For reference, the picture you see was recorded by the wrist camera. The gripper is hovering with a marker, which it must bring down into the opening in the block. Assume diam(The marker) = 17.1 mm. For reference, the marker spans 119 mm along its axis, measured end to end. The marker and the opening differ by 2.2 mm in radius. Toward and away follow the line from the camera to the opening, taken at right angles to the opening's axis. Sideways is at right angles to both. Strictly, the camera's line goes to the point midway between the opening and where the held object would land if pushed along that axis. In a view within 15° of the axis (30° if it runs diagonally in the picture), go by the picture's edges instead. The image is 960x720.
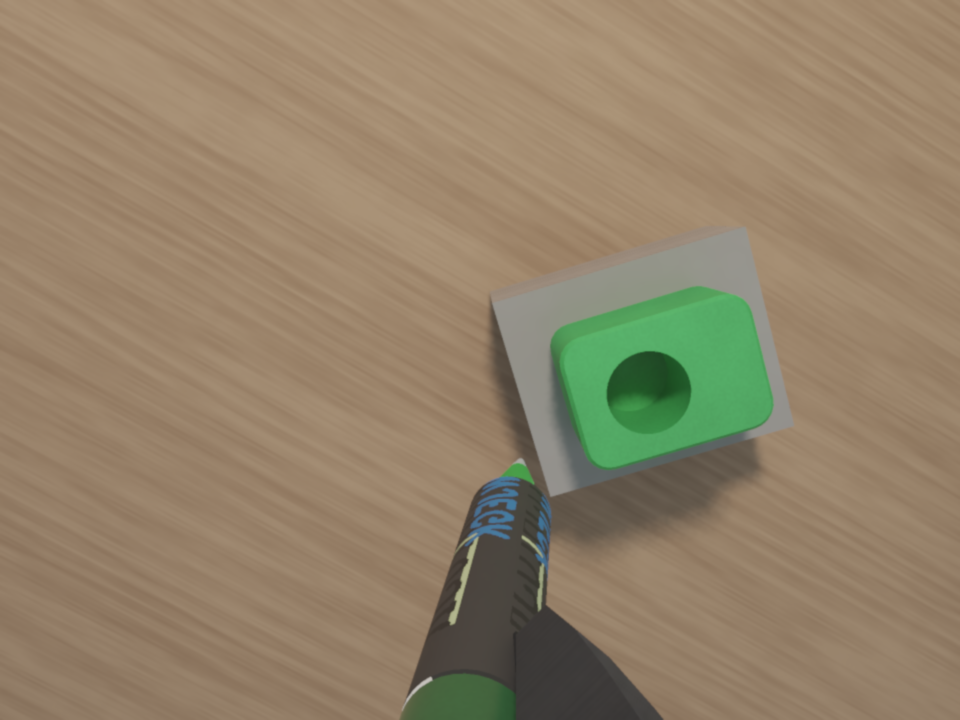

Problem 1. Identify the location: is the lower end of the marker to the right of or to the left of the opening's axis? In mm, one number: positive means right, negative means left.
-36.6
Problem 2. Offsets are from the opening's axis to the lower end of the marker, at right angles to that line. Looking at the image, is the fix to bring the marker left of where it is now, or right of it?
The fix is to bring it right.
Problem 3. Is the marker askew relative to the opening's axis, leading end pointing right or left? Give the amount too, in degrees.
6° right
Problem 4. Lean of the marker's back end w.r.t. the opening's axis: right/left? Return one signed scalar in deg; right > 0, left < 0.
-6
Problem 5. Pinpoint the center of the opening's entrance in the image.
[648, 392]
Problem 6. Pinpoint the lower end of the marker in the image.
[520, 461]
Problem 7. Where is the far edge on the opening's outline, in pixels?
[667, 429]
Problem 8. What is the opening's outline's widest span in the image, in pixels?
86
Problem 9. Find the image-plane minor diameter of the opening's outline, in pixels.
82
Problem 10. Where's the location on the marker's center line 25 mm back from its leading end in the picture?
[513, 496]
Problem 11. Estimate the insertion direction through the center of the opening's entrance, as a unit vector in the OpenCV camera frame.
[-0.01, -0.17, 0.99]
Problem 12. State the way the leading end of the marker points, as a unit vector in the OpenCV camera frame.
[0.11, -0.19, 0.98]
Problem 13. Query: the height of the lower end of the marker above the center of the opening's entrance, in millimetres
3.1
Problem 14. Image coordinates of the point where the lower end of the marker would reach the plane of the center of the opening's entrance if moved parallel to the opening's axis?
[519, 458]
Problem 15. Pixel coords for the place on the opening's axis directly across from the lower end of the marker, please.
[651, 395]
